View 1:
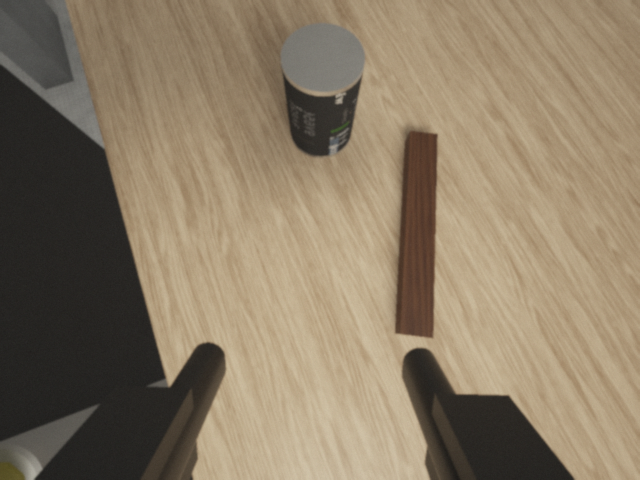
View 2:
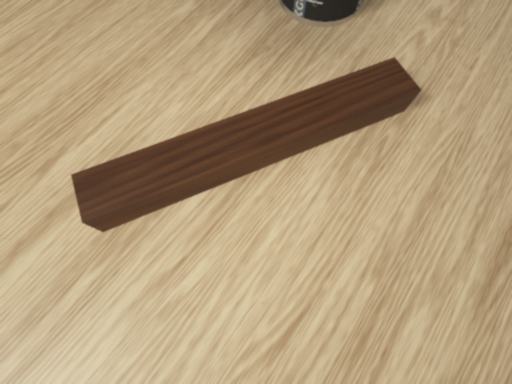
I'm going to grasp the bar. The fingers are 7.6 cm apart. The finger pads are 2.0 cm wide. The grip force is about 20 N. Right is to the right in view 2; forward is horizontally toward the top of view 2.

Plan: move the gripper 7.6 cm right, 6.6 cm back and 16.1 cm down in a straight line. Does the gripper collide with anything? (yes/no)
no
